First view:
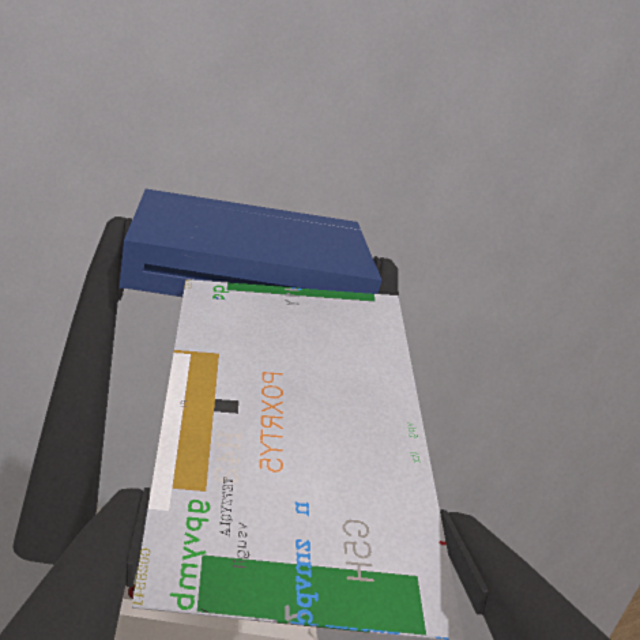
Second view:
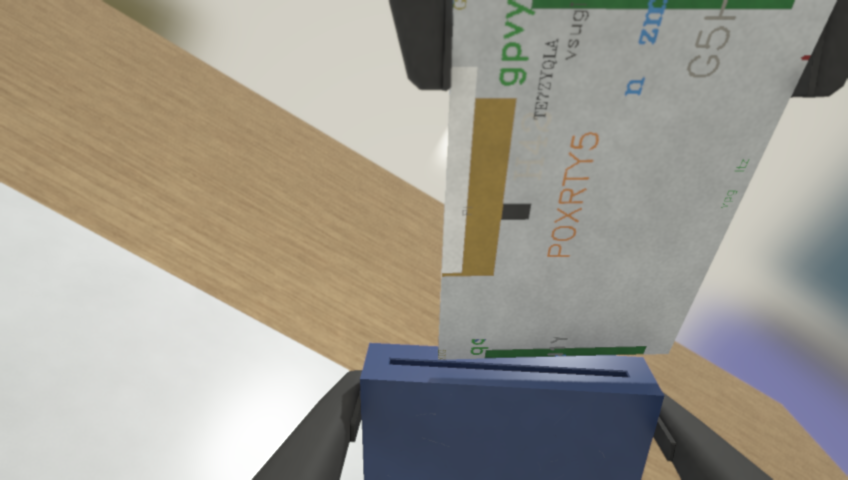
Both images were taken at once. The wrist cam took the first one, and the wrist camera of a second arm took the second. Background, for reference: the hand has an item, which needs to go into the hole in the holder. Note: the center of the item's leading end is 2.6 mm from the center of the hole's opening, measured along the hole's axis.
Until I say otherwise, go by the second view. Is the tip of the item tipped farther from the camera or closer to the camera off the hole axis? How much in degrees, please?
13.6° farther
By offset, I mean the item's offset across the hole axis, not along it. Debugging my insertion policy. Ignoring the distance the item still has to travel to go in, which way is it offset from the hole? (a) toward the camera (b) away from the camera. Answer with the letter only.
b
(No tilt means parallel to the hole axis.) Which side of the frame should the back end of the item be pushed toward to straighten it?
Left
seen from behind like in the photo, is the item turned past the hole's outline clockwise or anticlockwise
anticlockwise
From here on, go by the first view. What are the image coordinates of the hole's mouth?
(248, 284)
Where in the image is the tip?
(290, 288)
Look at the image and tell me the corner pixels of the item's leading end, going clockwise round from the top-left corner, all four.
(191, 279), (392, 294), (391, 297), (191, 282)
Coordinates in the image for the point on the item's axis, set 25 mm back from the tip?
(291, 358)
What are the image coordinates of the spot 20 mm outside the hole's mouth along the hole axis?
(249, 320)
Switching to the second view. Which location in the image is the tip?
(553, 355)
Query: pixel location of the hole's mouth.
(507, 367)
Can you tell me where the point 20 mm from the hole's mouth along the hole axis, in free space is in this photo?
(516, 292)
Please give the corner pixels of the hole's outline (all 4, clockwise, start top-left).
(391, 358), (624, 371), (627, 376), (390, 363)
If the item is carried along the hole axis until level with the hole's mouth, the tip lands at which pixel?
(552, 364)
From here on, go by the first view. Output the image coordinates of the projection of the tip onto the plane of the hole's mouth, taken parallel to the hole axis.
(290, 284)
